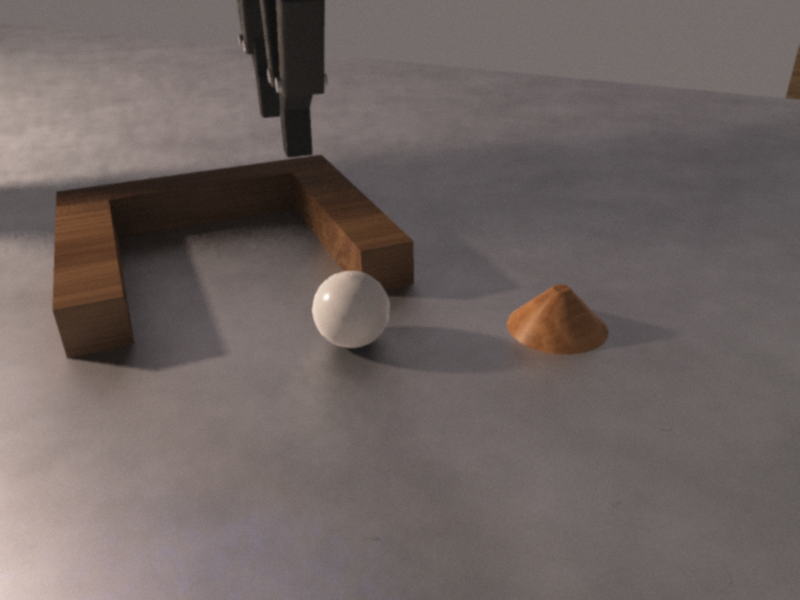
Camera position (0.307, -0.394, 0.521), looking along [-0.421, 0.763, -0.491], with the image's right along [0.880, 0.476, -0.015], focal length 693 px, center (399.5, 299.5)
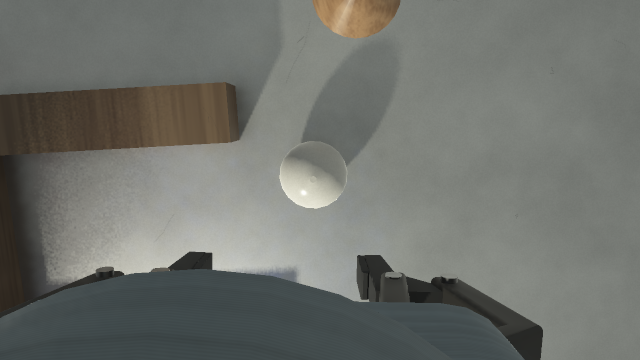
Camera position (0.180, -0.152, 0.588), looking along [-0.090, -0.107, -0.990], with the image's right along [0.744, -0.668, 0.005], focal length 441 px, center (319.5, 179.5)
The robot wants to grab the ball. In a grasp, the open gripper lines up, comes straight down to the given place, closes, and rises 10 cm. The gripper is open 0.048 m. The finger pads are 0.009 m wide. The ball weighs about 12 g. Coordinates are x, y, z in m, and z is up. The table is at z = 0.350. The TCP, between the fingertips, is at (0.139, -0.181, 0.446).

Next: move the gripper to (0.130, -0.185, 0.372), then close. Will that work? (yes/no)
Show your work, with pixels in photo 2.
Open fingertips: (239, 232) and (334, 234)
Their height above the table: 0.022 m
Way in: clear.
Between the pads: nothing. They close 0.009 m to the side of it.
Answer: no

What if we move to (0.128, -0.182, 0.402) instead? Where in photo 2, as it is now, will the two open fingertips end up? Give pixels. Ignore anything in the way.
(220, 247) and (330, 249)

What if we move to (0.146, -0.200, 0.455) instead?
(263, 302) and (414, 304)

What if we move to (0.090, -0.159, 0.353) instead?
(161, 237) and (249, 239)
